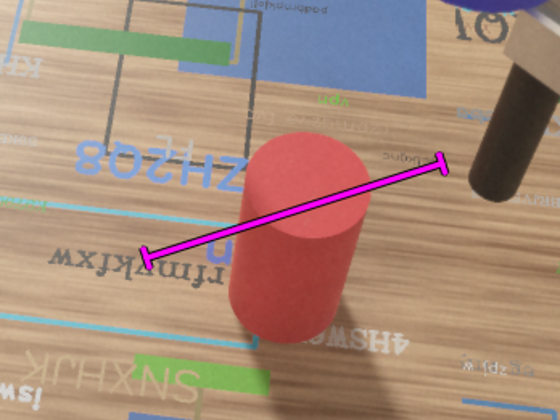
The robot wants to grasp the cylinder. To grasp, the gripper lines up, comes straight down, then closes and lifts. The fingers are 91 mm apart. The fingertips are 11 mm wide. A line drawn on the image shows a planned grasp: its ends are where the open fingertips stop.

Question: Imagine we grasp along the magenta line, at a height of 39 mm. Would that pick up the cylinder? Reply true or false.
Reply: true
